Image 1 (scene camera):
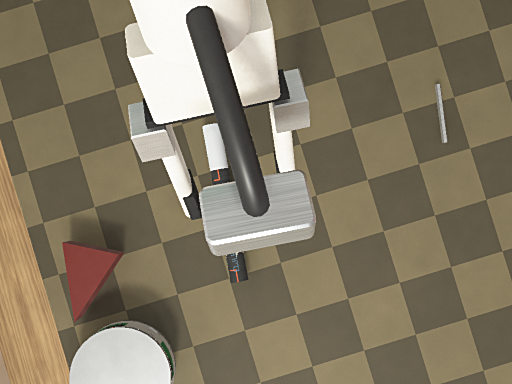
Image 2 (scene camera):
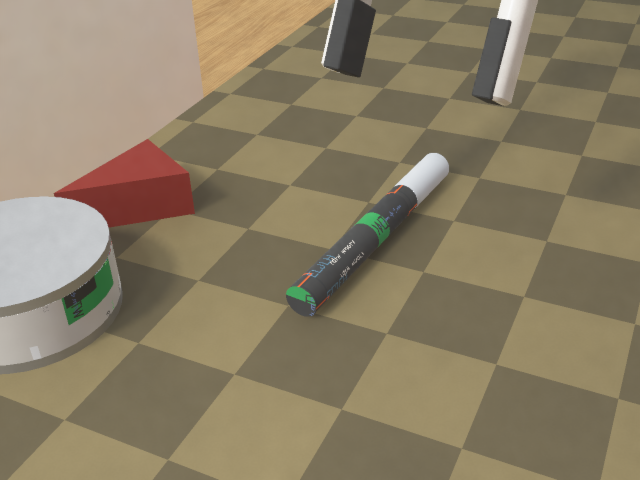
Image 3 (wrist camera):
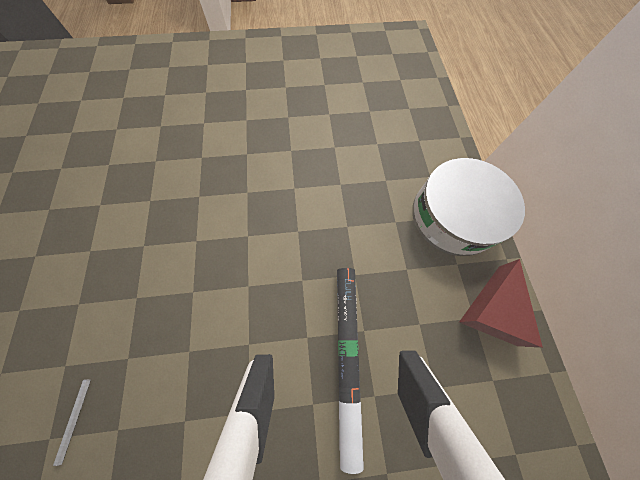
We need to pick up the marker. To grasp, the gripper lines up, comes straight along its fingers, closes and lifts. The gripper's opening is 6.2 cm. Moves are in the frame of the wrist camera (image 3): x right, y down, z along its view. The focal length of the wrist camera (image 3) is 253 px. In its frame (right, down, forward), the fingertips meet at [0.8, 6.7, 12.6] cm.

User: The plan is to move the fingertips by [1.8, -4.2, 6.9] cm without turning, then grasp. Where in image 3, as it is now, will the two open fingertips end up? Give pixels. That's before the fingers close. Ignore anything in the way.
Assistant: [313, 272] and [393, 271]

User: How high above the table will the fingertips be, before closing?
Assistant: 3.7 cm

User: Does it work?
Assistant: No.
